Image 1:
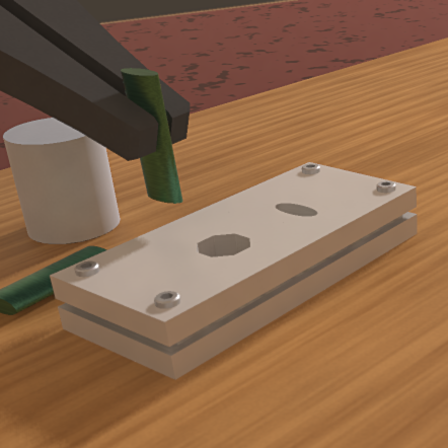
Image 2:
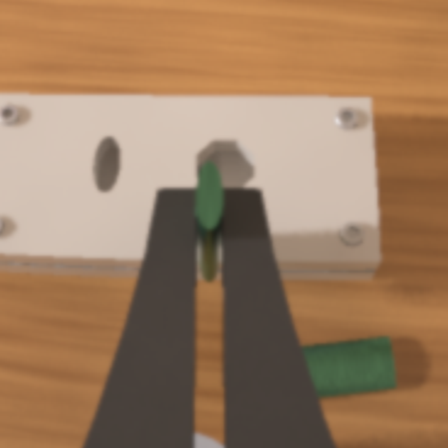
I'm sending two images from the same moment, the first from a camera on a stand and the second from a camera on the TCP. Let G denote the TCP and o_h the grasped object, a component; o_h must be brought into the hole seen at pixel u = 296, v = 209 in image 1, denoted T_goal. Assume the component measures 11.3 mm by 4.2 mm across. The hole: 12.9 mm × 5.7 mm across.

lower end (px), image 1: (165, 197)
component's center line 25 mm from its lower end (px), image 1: (143, 93)
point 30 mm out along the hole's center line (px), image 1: (284, 87)
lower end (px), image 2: (209, 254)
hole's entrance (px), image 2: (106, 163)
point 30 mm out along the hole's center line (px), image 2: (81, 93)
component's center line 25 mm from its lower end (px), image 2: (209, 205)
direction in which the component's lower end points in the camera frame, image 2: [0.00, 0.50, 0.86]
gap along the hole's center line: 6 mm
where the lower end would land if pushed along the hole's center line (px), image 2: (210, 263)
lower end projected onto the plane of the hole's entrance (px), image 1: (169, 222)

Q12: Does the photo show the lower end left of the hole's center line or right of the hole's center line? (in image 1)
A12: left

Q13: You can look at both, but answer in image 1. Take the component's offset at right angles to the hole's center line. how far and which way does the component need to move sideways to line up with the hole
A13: 30 mm right

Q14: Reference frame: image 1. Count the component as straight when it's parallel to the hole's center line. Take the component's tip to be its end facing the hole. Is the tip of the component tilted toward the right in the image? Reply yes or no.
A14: yes

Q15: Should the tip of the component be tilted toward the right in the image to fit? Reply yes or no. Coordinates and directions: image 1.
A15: no
